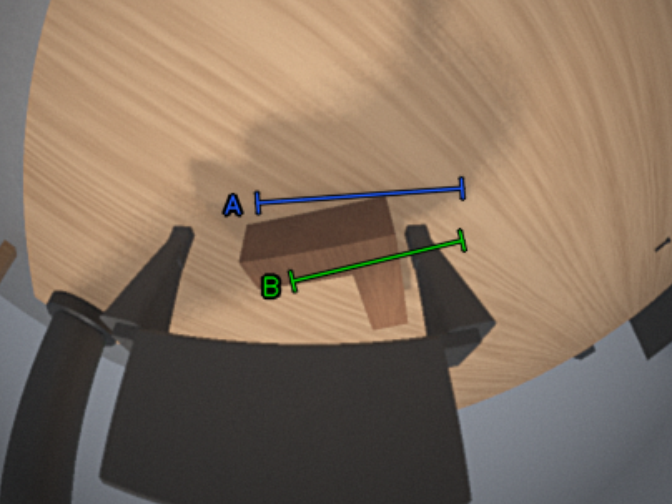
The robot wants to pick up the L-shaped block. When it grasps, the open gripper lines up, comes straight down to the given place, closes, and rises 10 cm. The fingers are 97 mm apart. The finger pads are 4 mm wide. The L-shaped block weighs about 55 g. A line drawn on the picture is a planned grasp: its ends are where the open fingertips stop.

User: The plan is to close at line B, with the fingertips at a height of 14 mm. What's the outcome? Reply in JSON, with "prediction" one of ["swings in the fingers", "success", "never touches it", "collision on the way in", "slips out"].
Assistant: {"prediction": "success"}
